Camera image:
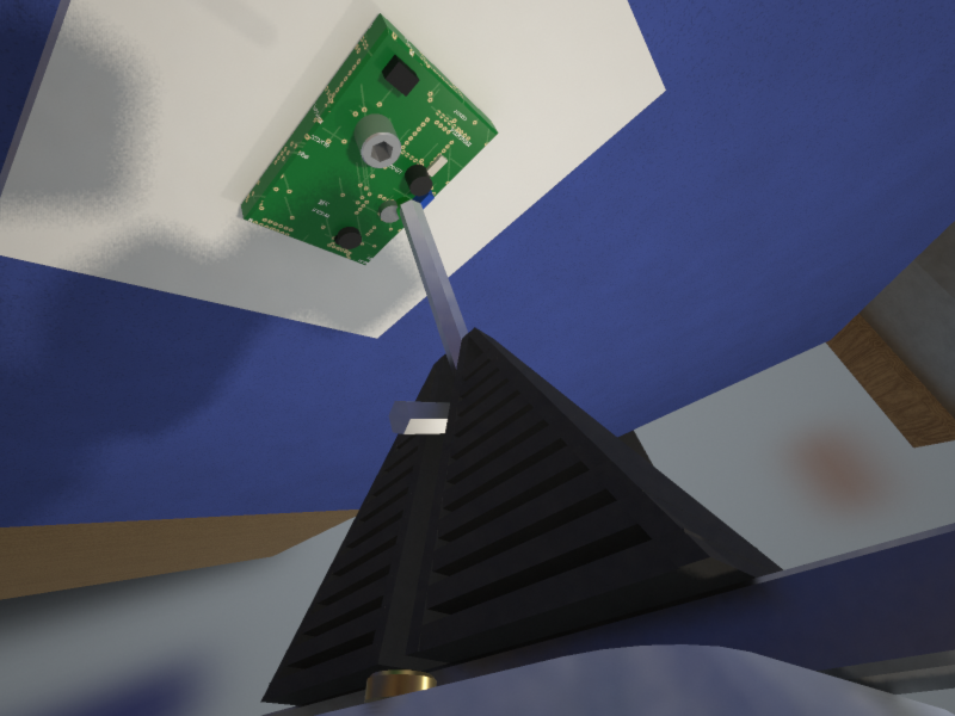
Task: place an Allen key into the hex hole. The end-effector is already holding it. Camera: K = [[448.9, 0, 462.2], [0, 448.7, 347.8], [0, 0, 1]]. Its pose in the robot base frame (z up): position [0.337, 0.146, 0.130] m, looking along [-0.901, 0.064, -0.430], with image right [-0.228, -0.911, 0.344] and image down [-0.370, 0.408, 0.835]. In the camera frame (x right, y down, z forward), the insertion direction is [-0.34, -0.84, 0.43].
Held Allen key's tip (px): (409, 207)
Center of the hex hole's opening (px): (381, 151)
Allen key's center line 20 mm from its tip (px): (432, 271)
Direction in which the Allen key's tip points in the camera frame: [-0.30, -0.84, 0.44]
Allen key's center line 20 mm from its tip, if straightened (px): (436, 270)
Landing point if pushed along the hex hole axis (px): (387, 153)
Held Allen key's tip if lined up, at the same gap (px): (404, 206)

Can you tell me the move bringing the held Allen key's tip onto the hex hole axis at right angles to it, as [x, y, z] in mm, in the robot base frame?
[1.1, 1.0, 0.0]

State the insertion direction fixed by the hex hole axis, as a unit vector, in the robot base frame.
[0.00, 0.00, -1.00]

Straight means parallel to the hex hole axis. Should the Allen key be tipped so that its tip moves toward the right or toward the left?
Its tip should move toward the left.

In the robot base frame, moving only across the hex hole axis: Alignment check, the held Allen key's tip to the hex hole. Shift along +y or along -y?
+y

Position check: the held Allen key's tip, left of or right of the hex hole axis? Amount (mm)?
1.1 mm right

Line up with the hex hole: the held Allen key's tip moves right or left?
Left

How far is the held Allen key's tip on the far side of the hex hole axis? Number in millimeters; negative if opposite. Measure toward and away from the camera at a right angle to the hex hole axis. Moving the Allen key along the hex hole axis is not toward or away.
1.0

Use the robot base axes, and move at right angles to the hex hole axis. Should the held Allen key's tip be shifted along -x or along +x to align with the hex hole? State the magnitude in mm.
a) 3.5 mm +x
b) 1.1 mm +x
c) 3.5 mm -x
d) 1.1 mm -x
b

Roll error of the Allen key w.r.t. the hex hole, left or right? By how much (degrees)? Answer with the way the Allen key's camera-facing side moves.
7° left
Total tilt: 3°
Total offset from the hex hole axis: 1.5 mm
